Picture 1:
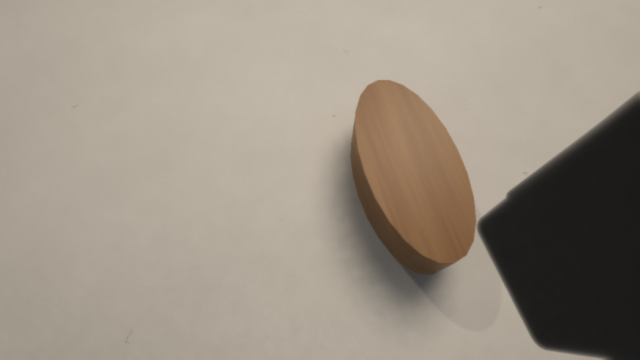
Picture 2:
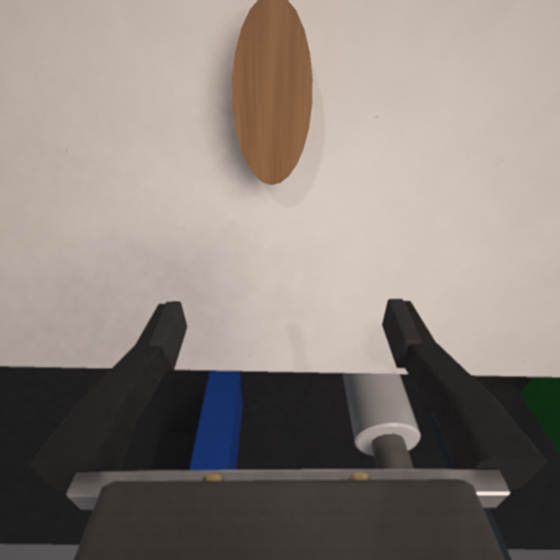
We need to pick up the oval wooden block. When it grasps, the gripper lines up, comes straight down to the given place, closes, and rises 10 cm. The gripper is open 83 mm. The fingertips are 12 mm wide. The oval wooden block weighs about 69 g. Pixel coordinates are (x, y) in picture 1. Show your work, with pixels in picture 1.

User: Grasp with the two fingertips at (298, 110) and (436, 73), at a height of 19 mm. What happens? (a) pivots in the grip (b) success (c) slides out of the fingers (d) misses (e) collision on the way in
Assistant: Way in: clear.
The fingers overlap it by 12 mm from their tips.
They meet a corner or a slope.
That's too steep for friction to hold.
Answer: c
